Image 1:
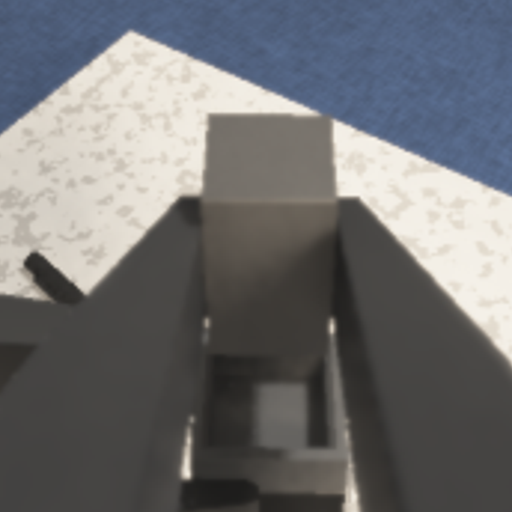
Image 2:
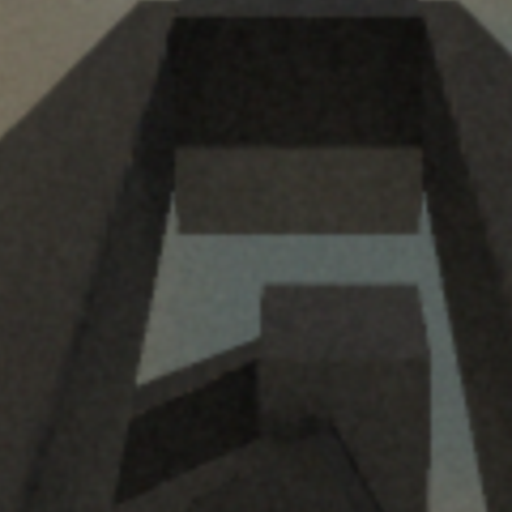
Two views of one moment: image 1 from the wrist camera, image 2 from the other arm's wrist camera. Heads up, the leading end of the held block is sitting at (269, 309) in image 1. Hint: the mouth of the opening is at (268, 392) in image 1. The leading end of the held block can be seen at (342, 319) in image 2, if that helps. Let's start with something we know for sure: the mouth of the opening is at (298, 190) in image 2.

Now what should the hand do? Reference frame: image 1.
Move the held block 5.1 mm towards the camera. Then guide it straight in.
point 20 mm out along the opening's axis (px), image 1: (269, 315)
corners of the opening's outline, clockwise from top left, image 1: (213, 344), (324, 345), (329, 443), (207, 442)
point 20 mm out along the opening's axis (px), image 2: (298, 353)
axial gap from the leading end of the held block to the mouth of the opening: 15.7 mm
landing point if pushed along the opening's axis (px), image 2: (343, 190)
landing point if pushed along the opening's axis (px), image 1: (268, 368)
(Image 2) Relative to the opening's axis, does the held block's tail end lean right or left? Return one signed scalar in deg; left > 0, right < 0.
0
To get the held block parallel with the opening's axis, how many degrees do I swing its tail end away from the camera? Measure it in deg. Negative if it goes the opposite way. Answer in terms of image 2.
0
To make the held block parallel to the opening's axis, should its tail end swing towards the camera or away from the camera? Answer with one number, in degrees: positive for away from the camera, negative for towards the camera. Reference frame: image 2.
0
